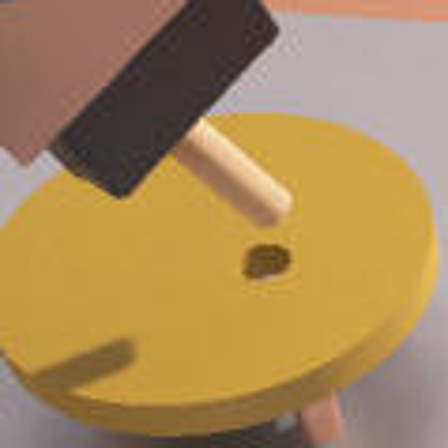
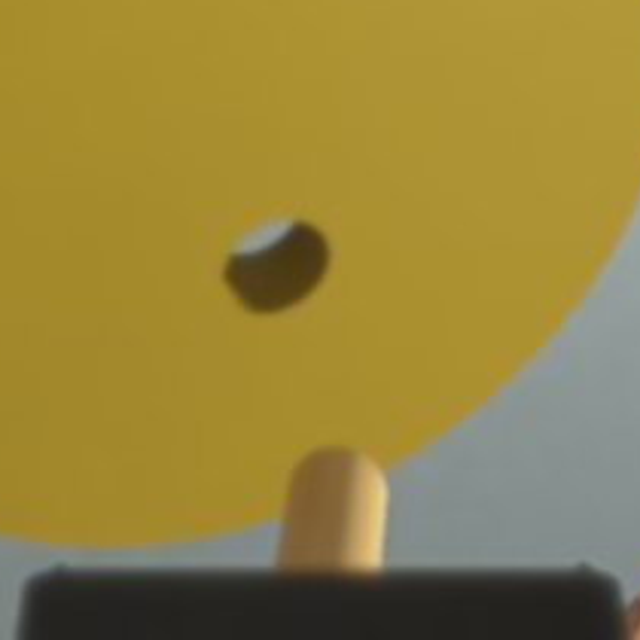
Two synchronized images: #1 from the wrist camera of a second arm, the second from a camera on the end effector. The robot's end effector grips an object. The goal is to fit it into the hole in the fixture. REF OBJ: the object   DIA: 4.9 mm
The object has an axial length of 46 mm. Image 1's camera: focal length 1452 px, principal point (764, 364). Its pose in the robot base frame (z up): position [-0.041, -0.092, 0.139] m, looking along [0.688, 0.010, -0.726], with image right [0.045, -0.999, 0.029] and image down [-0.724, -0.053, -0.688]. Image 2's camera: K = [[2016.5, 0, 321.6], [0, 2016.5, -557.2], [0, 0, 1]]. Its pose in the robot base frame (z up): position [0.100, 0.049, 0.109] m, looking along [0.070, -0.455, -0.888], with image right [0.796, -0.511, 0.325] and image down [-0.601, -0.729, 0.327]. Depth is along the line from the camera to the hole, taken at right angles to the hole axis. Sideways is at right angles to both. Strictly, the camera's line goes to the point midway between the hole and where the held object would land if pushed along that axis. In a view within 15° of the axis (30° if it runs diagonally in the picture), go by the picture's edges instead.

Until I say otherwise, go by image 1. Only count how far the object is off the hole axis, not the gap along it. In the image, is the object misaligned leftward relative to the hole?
No

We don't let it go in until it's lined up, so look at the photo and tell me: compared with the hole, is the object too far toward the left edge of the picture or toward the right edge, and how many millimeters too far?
Toward the right edge, 2.7 mm

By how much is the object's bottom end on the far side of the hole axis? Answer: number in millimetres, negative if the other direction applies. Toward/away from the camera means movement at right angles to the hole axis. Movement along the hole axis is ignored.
-4.4

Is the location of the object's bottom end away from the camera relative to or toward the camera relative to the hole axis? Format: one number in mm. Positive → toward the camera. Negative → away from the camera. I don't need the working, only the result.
4.4

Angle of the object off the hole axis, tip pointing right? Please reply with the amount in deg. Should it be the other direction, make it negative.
28

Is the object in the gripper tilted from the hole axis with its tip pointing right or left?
Right
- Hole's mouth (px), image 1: (263, 261)
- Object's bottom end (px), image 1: (276, 213)
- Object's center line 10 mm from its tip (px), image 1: (211, 158)
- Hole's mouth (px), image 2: (276, 267)
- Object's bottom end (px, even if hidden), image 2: (337, 483)
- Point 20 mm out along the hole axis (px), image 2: (410, 570)
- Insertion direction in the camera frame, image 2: [-0.33, -0.33, 0.89]
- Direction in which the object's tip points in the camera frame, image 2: [0.09, -0.11, 0.99]
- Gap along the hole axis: 10.0 mm
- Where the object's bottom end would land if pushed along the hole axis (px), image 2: (278, 342)
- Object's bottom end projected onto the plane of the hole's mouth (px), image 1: (295, 280)
